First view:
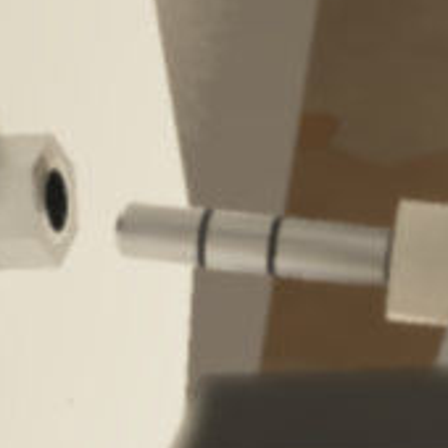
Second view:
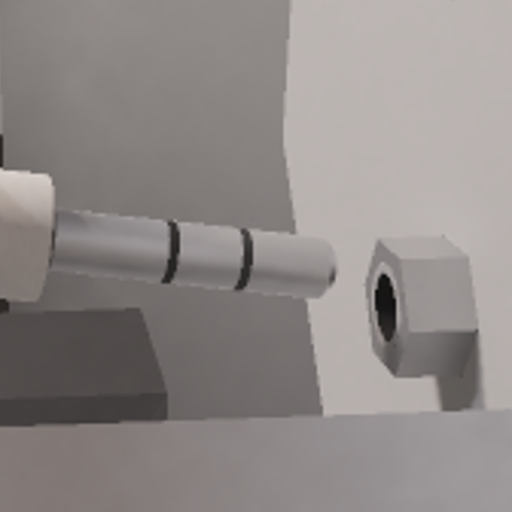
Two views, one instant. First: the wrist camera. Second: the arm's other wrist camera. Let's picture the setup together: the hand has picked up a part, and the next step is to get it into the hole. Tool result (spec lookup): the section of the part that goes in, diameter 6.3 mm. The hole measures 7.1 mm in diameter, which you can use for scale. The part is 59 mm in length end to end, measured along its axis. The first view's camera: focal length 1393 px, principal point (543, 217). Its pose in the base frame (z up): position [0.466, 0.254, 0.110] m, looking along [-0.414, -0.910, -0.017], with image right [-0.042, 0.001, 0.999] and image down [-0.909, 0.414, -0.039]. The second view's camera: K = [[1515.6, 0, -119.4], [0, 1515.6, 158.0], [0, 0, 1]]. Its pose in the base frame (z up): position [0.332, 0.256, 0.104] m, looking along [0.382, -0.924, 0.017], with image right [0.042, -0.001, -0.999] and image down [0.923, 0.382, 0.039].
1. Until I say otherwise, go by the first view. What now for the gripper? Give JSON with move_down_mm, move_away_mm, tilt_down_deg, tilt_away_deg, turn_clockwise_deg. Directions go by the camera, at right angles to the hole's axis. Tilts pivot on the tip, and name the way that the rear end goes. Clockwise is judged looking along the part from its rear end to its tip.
{"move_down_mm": -3.3, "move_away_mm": -2.6, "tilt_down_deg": -9, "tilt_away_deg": -3, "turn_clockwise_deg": 0}
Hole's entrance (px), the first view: (56, 200)
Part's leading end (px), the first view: (119, 228)
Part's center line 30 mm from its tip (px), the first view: (395, 259)
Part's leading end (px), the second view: (329, 269)
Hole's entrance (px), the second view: (386, 307)
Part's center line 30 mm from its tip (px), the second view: (40, 238)
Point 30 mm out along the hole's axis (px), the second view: (94, 317)
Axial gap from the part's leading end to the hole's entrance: 5.9 mm
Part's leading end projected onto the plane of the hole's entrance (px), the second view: (386, 267)
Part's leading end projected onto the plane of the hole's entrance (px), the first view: (66, 230)

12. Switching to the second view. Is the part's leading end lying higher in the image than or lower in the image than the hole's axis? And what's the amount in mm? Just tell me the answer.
Higher, 4.1 mm

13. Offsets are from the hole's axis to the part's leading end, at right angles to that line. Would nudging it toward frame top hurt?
Yes
